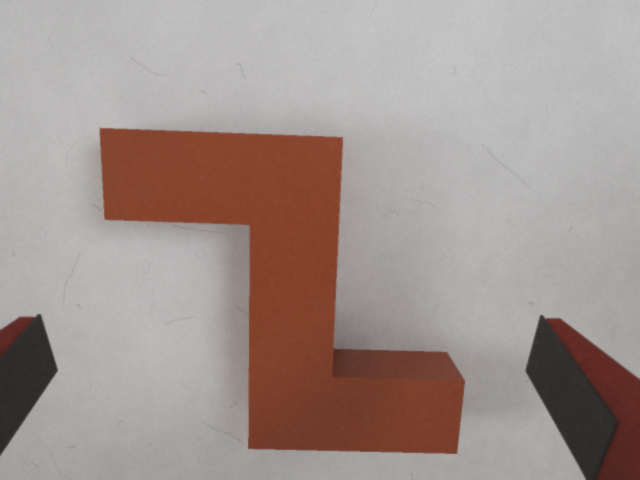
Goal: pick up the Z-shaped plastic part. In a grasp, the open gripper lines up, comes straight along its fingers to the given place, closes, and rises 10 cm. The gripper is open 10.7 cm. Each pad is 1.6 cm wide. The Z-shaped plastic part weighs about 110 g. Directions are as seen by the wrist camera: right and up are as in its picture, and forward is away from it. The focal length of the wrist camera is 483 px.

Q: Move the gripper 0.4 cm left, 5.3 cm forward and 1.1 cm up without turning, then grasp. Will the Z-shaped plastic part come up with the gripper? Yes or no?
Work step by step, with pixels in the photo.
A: Open fingertips: (126, 274) and (449, 275)
Their height above the table: 1.7 cm
Way in: clear.
The fingers overlap it by 0.8 cm from their tips.
Width at the pads: 2.7 cm
Once gripped, the pads press on it head-on.
Weight: about 110 g
Center of mass: (293, 292)
The pads can hold that.
Answer: Yes

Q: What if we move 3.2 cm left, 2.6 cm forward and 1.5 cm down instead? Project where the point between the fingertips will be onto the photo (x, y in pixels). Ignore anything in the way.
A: (182, 376)

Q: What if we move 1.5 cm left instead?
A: (223, 343)

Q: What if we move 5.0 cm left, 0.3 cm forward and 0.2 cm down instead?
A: (74, 349)

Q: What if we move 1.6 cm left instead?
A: (220, 343)

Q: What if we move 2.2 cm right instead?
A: (390, 343)

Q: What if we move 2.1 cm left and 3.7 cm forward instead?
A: (231, 317)

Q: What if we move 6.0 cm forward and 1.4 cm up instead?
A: (302, 264)

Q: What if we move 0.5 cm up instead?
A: (293, 322)
